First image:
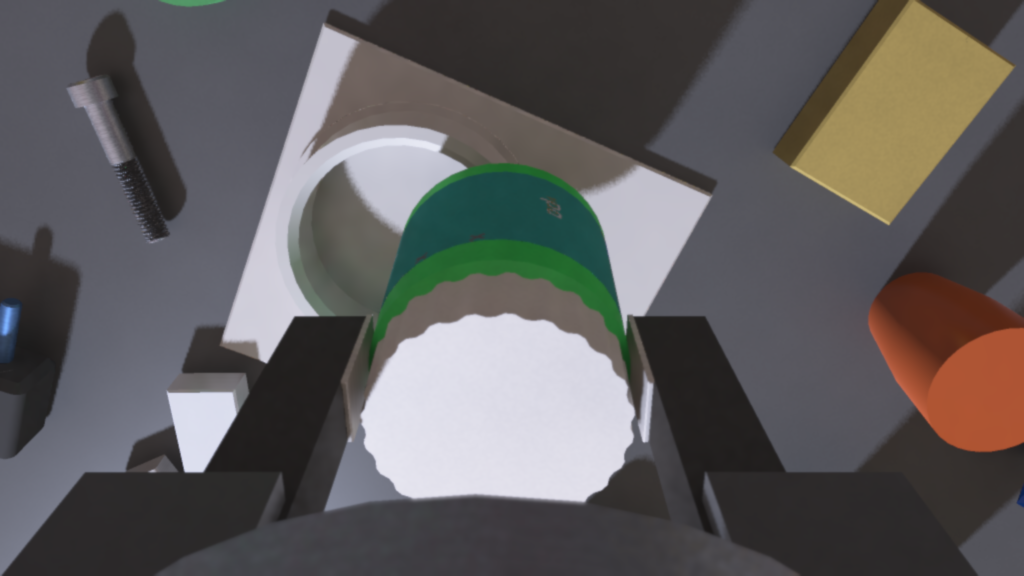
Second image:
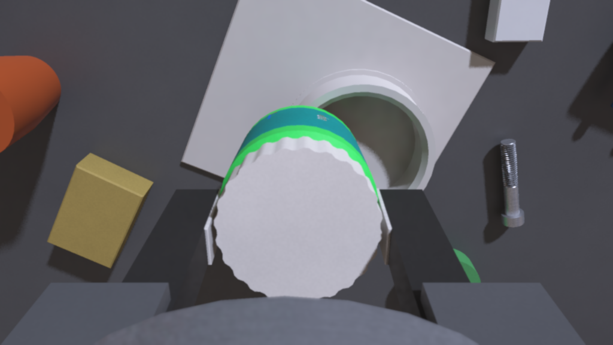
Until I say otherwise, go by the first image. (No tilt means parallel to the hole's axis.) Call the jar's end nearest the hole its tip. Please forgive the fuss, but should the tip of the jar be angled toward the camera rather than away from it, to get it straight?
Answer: No
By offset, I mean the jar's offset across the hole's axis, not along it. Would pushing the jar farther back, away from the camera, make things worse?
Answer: No
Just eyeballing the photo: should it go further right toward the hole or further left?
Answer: It should go further left.
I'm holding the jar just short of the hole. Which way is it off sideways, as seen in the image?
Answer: Right.
